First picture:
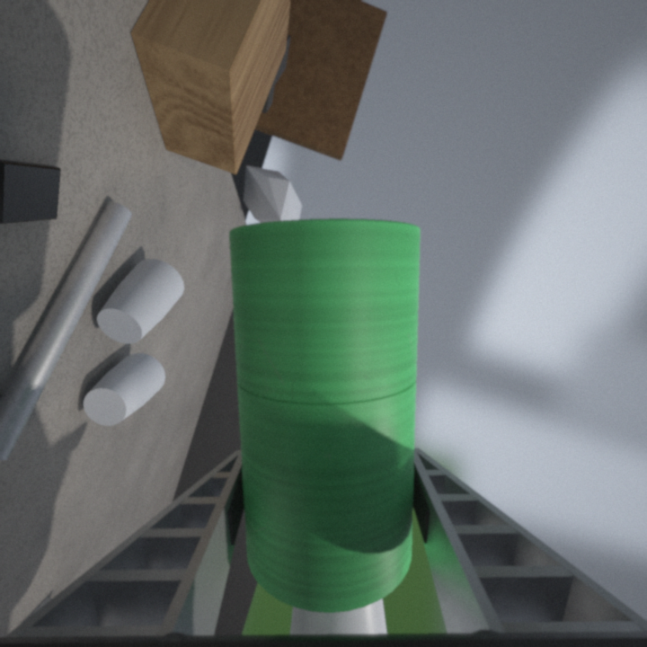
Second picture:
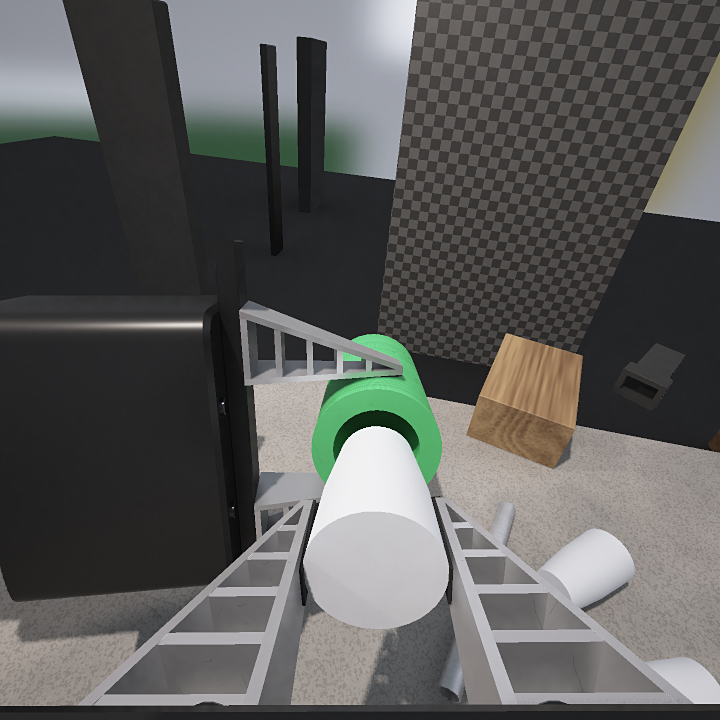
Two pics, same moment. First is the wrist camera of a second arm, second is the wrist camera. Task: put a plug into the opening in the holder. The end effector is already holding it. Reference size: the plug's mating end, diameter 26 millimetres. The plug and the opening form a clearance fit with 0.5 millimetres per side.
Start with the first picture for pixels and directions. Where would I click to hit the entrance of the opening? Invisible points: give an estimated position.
[328, 539]
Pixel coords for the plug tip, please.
[337, 572]
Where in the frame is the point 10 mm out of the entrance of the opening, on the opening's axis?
[329, 574]
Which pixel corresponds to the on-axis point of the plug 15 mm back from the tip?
[338, 624]
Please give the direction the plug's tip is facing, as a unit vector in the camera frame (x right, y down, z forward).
[-0.01, -0.99, -0.14]
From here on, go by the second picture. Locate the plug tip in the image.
[376, 459]
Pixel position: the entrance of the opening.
[376, 450]
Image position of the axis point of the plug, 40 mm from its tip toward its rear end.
[375, 566]
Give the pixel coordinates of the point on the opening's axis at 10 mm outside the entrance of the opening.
[377, 467]
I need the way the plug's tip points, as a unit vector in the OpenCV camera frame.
[0.05, -0.30, 0.95]
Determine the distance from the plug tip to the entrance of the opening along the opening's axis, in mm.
9 mm
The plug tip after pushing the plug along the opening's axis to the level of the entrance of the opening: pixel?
[375, 444]
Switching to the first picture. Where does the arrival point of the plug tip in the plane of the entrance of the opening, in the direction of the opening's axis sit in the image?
[337, 539]
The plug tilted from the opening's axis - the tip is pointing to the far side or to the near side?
Far side
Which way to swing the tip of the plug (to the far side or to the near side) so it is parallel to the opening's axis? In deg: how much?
Near side, 2 degrees
